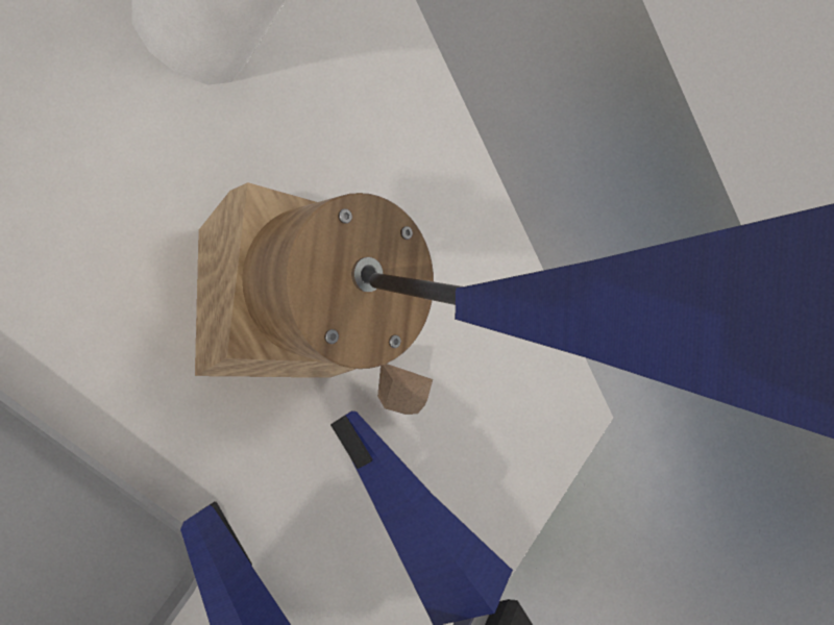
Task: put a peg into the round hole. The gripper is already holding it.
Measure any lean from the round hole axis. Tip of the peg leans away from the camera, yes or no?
Yes
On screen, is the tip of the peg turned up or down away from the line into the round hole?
up
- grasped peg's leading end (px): [376, 280]
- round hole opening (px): [369, 274]
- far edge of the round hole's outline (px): [376, 274]
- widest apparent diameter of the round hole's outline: 19 px
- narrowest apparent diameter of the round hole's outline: 15 px
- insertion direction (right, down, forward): [-0.64, -0.04, 0.76]
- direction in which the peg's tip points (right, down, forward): [-0.58, -0.15, 0.80]
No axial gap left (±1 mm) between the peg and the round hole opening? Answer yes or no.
no
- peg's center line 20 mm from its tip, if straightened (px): [408, 280]
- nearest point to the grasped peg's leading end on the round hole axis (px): [376, 274]
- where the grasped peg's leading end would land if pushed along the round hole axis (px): [368, 280]
